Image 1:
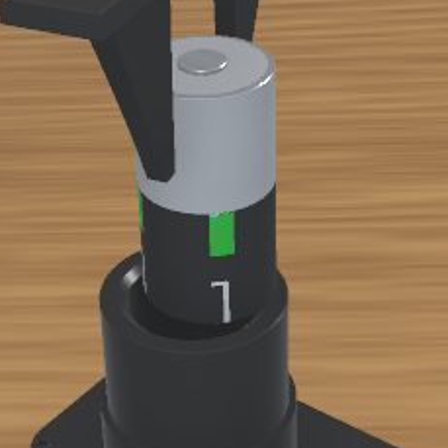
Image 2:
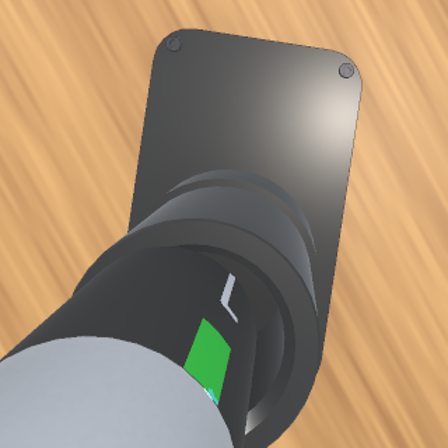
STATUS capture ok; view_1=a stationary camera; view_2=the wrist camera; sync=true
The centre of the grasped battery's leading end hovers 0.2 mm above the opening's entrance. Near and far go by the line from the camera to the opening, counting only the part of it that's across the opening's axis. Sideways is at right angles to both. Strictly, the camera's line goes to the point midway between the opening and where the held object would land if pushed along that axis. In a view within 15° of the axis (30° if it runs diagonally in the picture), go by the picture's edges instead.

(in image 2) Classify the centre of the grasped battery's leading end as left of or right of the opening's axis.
Left
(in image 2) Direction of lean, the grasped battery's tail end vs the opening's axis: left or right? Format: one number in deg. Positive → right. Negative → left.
0
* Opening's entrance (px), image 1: [193, 291]
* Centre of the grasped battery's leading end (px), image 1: [209, 283]
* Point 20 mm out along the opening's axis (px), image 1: [190, 224]
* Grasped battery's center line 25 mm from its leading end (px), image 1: [206, 198]
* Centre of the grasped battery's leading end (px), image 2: [164, 337]
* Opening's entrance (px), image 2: [191, 347]
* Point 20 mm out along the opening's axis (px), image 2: [159, 428]
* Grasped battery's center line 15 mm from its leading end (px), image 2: [136, 390]
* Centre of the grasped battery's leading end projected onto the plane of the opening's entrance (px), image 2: [165, 336]
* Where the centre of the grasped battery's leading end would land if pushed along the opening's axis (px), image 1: [209, 284]
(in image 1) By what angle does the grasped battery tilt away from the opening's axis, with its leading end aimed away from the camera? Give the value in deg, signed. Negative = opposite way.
0
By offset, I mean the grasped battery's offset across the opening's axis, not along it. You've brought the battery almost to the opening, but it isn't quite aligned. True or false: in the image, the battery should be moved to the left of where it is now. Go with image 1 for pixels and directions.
True
